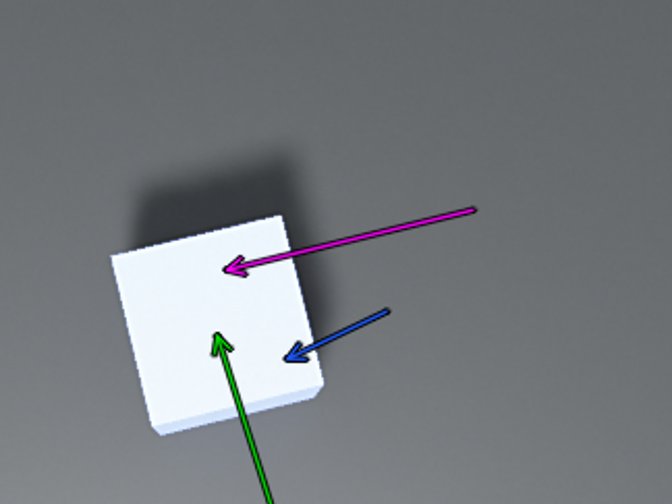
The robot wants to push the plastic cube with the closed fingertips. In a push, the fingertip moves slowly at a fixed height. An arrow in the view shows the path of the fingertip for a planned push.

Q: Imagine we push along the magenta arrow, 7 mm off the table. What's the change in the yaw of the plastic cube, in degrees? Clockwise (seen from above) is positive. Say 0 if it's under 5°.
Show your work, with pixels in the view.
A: The push goes from (473, 210) to (227, 270).
In the view, it goes mostly left.
The center of mass is at (217, 330). Projected to the push's height, it's at (218, 336).
The push's line passes above the center of mass.
Pushing left, above the center of mass, turns it counterclockwise.
Answer: -47
